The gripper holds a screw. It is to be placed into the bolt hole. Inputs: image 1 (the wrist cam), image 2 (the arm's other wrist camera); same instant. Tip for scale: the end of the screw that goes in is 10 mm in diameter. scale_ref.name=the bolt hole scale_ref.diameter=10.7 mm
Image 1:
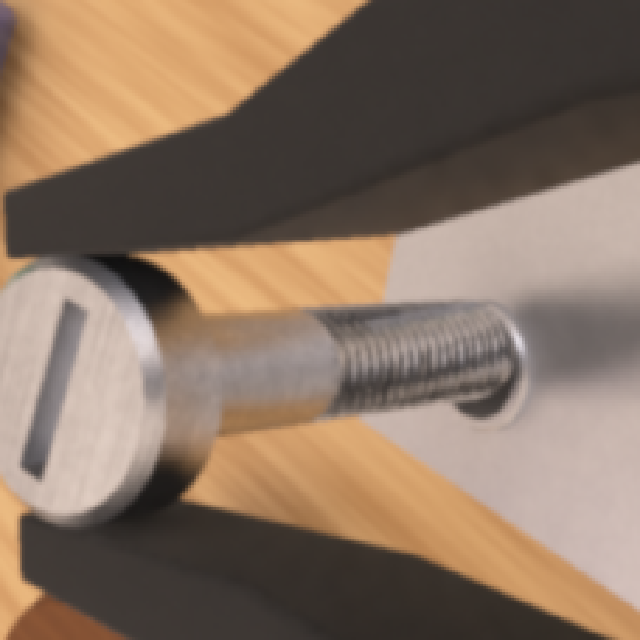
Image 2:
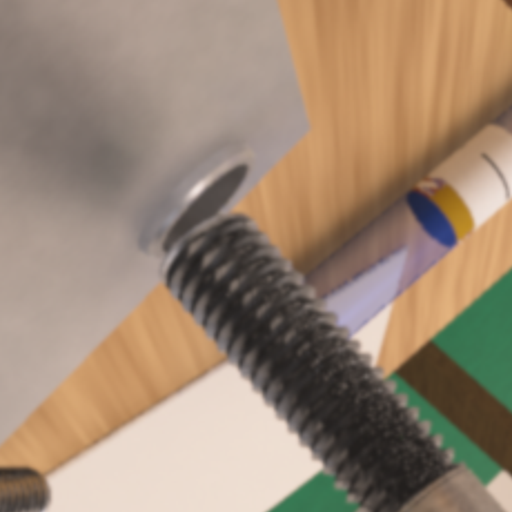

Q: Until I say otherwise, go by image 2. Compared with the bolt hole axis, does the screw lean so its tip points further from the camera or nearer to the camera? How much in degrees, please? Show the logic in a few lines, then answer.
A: If it were straight, the screw would be seen about 80° from end-on
It's seen about 64° from end-on
Its rear end leans 80 - 64 = 16° nearer to the camera, so its tip points further from the camera
Answer: 16° further
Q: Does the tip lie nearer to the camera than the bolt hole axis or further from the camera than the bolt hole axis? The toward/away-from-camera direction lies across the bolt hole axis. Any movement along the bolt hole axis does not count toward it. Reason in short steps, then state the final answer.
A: Image 2: tip at (205, 248), bolt hole at (205, 207)
Image 1: tip at (470, 348), bolt hole at (475, 366)
Let g be the gap along the axis, d the offset away from image 2's camera, and s the offset downward in image 2
s ≈ 2.7 mm
In image 2 it looks 2.3 mm out along the axis: 0.98 g + 0.2 d = 2.3
In image 1 it looks 0.2 mm out along the axis: 0.72 g + 0.62 d - 0.32 s = 0.2
Solving: g = 2.6 mm, d = -1.3 mm
Answer: Nearer
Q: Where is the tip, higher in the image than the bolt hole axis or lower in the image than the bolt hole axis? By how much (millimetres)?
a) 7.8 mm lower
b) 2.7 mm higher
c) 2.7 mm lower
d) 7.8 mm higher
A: c
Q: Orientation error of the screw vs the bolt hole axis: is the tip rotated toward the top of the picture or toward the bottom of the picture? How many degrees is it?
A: 7° up
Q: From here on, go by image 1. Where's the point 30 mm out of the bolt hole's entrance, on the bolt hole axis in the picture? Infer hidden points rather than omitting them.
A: (229, 390)
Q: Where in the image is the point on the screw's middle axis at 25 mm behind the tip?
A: (325, 363)
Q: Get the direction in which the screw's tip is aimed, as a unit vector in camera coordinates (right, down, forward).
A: [0.71, -0.01, 0.70]
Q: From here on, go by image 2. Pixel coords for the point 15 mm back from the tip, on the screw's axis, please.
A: (314, 374)
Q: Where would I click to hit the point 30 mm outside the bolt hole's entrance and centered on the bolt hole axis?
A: (456, 433)
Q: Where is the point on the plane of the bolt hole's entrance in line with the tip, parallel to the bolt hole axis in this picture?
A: (181, 227)
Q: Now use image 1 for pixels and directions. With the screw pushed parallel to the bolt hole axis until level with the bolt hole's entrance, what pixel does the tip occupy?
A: (490, 346)
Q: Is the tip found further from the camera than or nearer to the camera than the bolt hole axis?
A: Nearer
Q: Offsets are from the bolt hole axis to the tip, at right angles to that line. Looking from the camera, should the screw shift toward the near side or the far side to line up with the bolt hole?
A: Far side
